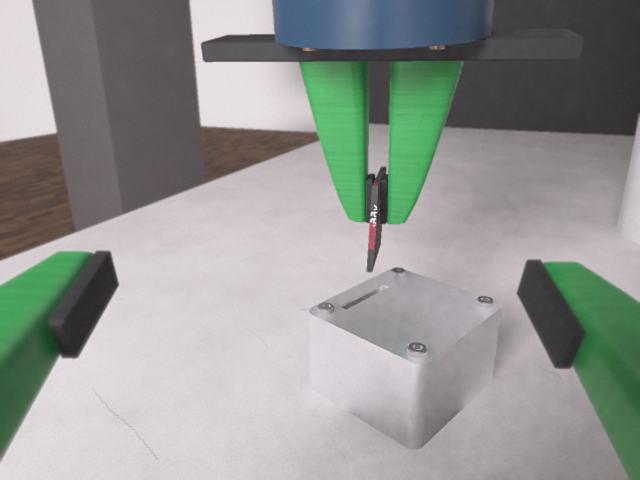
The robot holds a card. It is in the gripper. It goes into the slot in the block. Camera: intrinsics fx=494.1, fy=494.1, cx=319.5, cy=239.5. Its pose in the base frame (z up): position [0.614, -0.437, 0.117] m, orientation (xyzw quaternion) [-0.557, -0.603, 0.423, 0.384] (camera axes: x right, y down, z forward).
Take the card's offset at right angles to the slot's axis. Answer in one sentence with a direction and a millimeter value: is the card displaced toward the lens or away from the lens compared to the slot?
It is displaced 4.2 mm away from the lens.
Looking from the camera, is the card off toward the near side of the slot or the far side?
Far side
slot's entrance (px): (365, 296)
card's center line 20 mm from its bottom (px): (377, 207)
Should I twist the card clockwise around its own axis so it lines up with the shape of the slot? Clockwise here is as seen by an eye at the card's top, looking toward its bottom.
yes
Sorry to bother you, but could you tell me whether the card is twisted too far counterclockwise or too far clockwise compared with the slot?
Counterclockwise
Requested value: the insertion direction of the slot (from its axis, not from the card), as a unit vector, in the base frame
[0.00, 0.00, -1.00]
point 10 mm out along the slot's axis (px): (365, 271)
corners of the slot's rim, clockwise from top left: (340, 306), (382, 284), (387, 286), (346, 308)
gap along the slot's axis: 14.0 mm
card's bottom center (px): (373, 257)
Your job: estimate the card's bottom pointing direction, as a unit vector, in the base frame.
[-0.07, -0.03, -1.00]
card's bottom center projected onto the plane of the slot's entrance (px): (372, 291)
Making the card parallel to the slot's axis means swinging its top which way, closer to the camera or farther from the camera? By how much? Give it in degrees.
4.0 degrees farther
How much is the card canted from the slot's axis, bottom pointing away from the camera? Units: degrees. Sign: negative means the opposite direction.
4.0
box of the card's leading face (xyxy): [366, 244, 380, 273]
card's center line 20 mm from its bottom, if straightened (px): (375, 206)
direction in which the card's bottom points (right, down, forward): [-0.02, 0.91, 0.42]
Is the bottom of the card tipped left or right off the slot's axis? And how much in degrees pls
1.8 degrees left
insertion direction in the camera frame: [0.01, 0.94, 0.35]
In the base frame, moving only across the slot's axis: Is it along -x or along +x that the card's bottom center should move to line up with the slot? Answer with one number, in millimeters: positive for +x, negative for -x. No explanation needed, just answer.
4.1
